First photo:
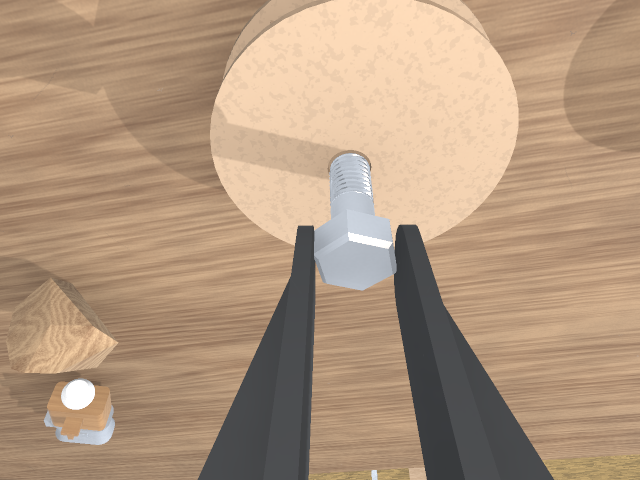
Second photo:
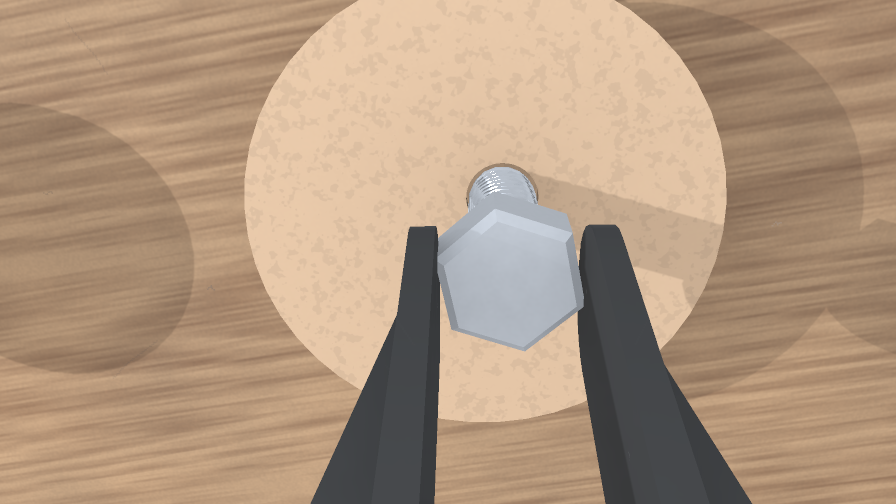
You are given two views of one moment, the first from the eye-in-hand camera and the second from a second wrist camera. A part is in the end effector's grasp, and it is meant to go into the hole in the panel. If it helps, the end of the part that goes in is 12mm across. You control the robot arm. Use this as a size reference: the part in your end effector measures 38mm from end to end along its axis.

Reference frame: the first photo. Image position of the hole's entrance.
(349, 168)
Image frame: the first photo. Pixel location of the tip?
(349, 168)
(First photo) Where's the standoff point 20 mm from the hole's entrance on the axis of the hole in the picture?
(352, 214)
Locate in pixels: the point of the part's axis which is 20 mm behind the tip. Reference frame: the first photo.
(352, 215)
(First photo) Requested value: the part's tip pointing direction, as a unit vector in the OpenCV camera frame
[0.00, -0.72, 0.69]
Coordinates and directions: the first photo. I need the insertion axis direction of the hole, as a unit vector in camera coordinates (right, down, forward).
[0.00, -0.73, 0.69]
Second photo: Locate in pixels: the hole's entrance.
(502, 198)
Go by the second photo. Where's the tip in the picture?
(502, 197)
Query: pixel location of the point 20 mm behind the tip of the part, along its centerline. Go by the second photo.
(506, 238)
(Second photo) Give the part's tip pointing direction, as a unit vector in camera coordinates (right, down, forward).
[0.03, -0.38, 0.93]
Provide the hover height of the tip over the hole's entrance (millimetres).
0.2 mm
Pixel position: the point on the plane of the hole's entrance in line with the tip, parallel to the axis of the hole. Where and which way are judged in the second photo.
(502, 197)
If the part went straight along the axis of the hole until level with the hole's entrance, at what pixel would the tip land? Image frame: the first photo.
(349, 168)
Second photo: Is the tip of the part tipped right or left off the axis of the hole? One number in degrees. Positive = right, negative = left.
0
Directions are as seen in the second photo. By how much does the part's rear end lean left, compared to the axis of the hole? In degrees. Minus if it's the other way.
0
